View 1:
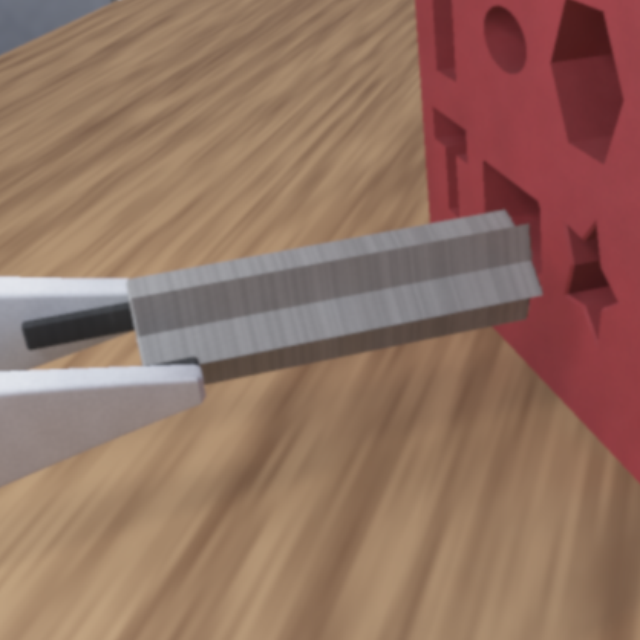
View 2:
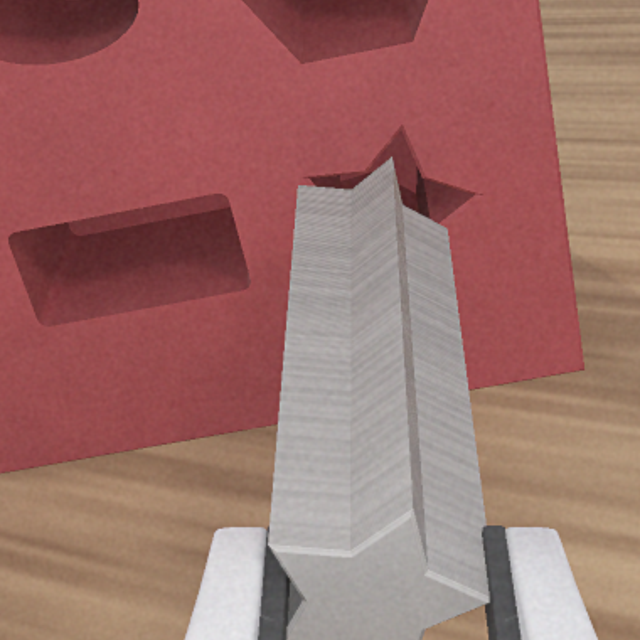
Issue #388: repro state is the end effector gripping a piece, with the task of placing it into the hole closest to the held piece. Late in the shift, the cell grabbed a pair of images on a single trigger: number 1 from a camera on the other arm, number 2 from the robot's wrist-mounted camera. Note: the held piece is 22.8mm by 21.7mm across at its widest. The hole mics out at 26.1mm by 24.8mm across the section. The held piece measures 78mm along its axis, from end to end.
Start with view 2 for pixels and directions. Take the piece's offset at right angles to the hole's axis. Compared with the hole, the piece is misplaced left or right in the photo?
Left
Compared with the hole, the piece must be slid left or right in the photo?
Right
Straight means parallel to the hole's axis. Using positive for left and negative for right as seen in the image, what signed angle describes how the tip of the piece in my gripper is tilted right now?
-1.6°
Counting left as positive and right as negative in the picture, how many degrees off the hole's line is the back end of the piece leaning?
1.6°
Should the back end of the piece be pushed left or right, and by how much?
Right, 1.6°
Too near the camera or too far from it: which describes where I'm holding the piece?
Too near the camera.
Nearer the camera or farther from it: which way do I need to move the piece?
Farther from it.
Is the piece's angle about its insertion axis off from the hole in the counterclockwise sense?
No.
